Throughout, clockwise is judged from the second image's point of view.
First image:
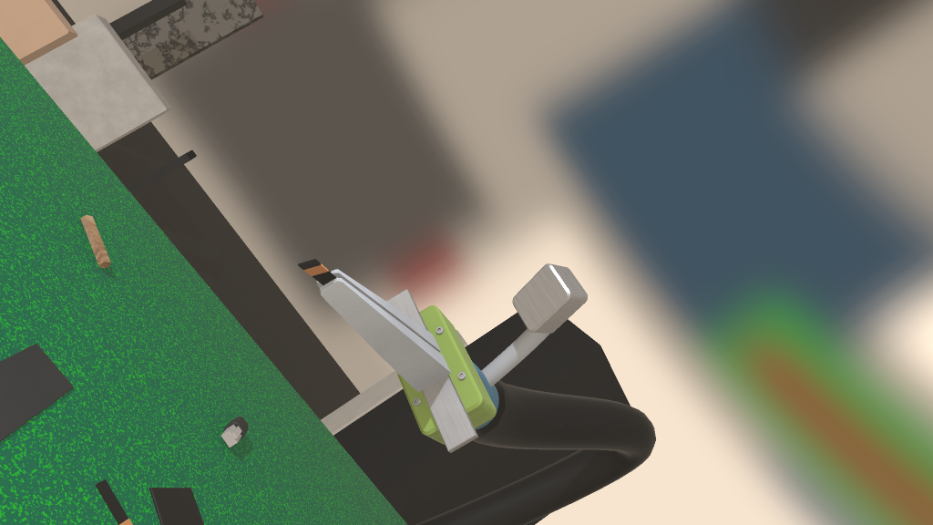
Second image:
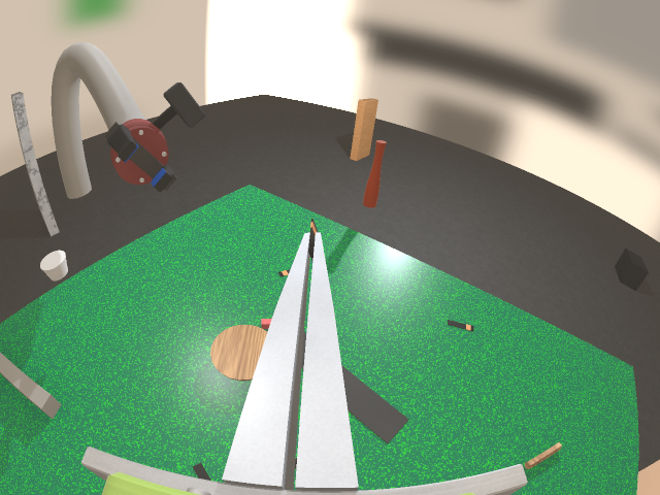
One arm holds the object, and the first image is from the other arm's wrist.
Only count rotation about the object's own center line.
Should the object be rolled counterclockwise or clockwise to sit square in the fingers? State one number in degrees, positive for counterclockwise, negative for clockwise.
-18

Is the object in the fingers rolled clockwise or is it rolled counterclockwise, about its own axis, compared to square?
Counterclockwise

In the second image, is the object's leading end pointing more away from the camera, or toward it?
Away
